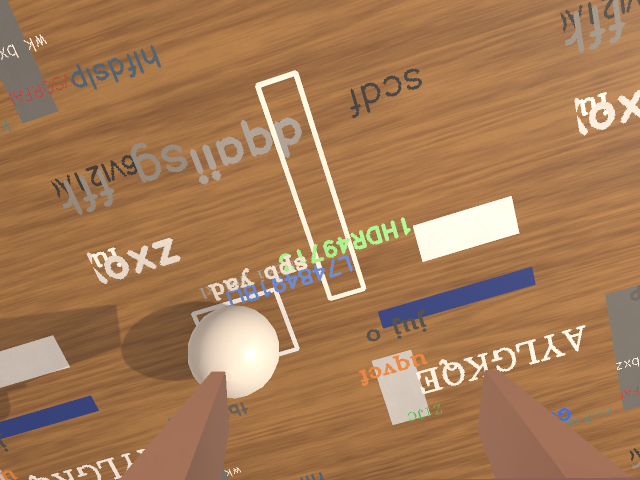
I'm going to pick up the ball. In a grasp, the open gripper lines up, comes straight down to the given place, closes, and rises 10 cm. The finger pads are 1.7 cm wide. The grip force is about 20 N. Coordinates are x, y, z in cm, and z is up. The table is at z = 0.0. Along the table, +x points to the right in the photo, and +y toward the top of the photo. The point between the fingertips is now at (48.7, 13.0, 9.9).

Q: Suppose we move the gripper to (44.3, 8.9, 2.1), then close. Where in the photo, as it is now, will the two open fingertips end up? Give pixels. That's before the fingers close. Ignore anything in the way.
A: (152, 371) and (303, 370)

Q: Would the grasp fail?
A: No
